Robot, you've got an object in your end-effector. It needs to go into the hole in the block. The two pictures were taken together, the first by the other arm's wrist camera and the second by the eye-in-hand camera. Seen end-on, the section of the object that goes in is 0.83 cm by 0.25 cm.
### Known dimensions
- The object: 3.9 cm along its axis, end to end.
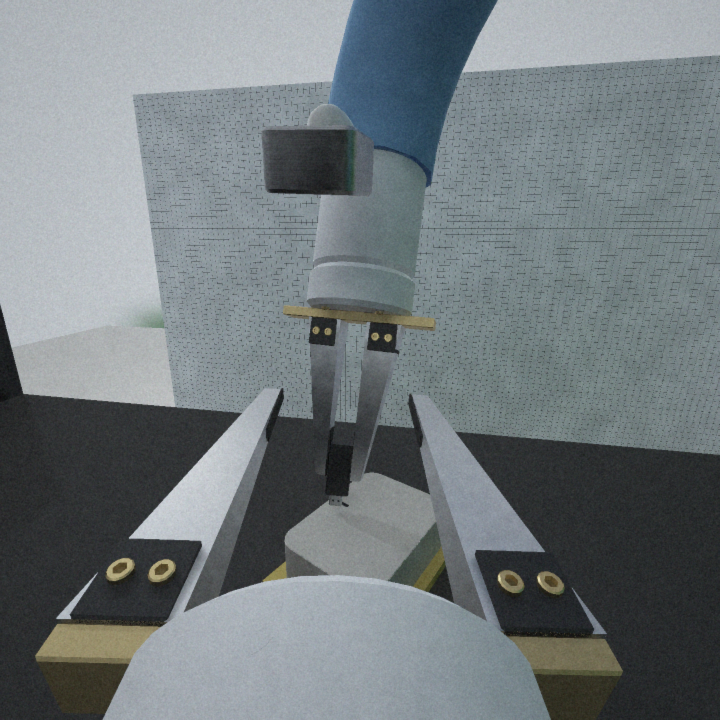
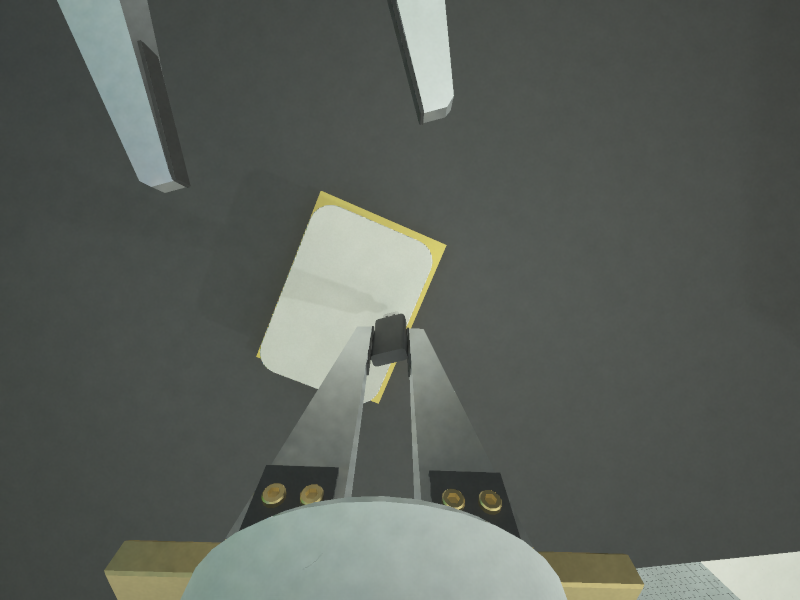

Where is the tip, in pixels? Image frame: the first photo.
(335,505)
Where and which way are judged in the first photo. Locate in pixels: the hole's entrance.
(343,503)
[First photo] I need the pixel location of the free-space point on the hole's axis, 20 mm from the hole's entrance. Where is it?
(343,477)
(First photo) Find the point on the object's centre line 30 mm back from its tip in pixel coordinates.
(340,458)
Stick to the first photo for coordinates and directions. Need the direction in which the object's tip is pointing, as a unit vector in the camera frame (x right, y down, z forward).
[-0.12, 0.99, 0.00]
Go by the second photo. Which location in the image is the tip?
(391,314)
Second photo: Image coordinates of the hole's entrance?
(384,327)
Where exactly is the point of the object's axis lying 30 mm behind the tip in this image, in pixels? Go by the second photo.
(389,345)
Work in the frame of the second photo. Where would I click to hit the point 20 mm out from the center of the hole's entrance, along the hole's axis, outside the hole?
(384,335)
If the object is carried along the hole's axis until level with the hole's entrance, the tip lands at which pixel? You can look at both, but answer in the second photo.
(390,313)
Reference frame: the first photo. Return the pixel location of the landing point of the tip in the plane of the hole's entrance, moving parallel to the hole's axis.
(335,510)
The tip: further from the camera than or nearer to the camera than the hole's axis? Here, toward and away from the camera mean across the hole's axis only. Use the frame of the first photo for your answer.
nearer
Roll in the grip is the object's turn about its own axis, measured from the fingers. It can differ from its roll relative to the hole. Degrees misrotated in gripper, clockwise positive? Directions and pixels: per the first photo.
-18°
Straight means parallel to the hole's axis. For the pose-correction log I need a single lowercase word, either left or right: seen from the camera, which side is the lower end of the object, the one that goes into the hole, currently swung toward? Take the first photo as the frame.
left
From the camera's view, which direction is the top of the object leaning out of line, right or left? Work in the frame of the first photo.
Right
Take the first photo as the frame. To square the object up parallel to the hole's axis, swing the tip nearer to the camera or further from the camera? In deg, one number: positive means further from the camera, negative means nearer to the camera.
+16
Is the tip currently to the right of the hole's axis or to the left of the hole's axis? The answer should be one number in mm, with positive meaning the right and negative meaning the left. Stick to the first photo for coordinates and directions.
-5.3
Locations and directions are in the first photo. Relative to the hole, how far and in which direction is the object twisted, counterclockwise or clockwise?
It's twisted 39° counterclockwise.
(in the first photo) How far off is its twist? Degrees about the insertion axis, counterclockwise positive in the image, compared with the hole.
+39
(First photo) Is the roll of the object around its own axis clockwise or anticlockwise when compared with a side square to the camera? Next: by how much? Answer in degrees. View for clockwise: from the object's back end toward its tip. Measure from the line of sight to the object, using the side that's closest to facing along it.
Can't tell exactly from this view: probably between 10° clockwise and 20° anticlockwise. I'd look again from closer, or from another side.
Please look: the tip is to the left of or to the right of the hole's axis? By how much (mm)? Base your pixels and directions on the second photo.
right, 3.3 mm
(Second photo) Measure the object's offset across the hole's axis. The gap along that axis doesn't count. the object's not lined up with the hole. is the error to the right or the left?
to the right
